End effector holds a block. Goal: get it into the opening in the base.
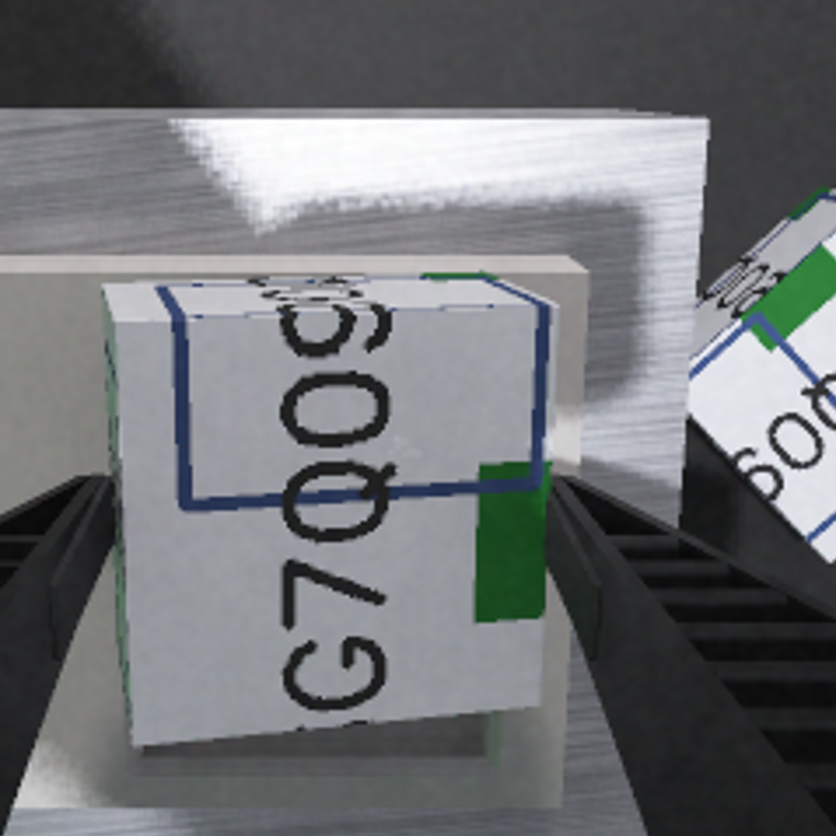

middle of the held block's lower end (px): (299, 463)

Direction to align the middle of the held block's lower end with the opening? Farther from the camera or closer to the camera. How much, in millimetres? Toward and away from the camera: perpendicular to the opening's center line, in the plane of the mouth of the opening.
farther, 24 mm
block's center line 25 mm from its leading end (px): (337, 520)
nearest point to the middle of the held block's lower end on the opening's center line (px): (312, 622)
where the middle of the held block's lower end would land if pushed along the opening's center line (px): (300, 448)
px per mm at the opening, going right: 6.7
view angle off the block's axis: 19°
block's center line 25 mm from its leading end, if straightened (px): (295, 521)
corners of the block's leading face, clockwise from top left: (101, 283), (483, 271), (472, 621), (118, 652)
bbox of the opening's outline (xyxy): [125, 427, 499, 764]

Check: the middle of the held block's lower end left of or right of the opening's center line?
left
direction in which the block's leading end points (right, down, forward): [-0.21, -0.26, 0.94]
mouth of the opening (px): (312, 601)

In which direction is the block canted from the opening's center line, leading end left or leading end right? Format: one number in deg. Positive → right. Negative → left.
-12
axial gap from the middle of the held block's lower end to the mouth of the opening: 8 mm
